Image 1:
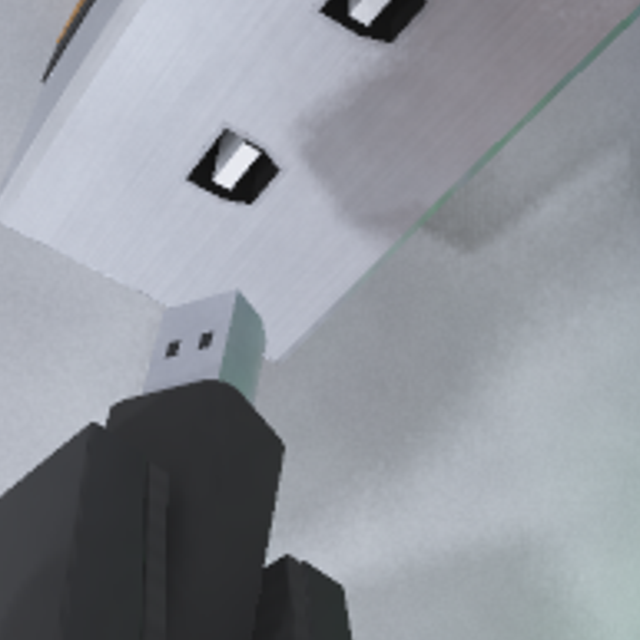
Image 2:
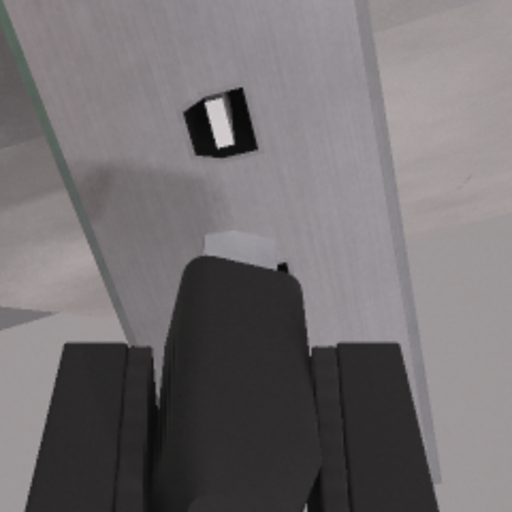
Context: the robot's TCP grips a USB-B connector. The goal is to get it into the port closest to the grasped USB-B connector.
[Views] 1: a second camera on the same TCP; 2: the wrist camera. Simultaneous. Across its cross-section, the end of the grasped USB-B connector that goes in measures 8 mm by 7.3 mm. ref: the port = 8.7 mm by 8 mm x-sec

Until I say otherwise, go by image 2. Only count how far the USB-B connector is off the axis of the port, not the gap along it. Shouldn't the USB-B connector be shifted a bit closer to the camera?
Yes

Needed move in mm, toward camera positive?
2.2 mm

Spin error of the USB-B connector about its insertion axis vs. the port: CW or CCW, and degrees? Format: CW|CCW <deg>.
CW 28

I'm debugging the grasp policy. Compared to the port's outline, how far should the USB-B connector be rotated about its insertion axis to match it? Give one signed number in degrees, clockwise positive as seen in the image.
-28°

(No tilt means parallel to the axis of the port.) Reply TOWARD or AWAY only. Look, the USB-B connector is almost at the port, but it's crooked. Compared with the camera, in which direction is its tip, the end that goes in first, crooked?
AWAY

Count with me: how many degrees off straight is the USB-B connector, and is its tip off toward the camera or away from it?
8 degrees, away from the camera.

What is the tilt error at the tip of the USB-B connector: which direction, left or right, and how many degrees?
Right, 2°

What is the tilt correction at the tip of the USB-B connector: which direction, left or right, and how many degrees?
Left, 2°

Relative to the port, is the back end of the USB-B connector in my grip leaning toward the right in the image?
No
